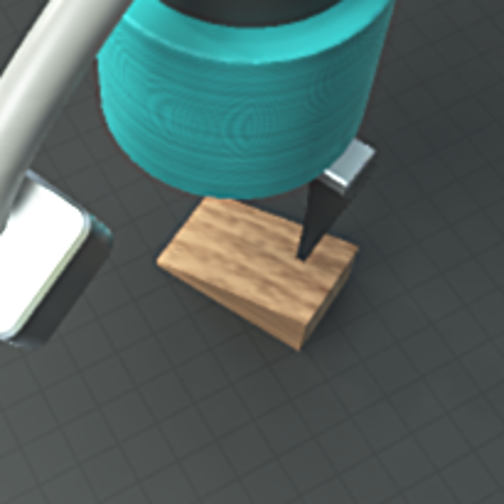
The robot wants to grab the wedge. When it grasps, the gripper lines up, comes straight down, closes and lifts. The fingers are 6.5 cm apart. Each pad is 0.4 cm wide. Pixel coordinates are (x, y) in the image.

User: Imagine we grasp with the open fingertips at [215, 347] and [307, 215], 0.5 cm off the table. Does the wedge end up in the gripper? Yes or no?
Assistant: Yes
